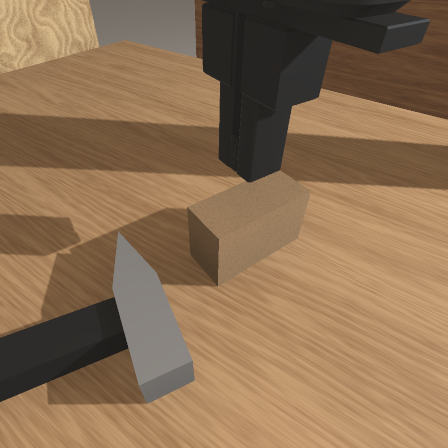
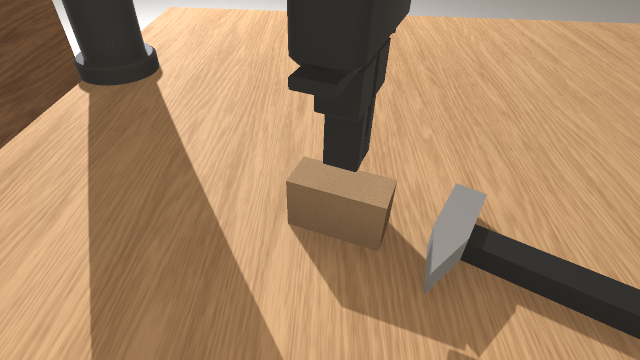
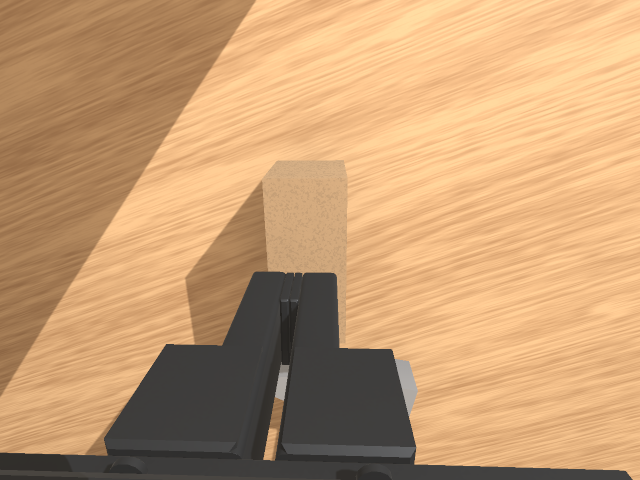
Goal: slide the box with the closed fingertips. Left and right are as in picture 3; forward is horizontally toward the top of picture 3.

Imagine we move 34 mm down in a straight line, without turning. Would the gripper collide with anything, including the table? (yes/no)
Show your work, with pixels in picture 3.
Path of the gripper's tip: [295, 302] to [302, 260]
Height above the table: 62 mm to 28 mm
After 24 mm, a finger hits the box at [335, 250].
Answer: yes
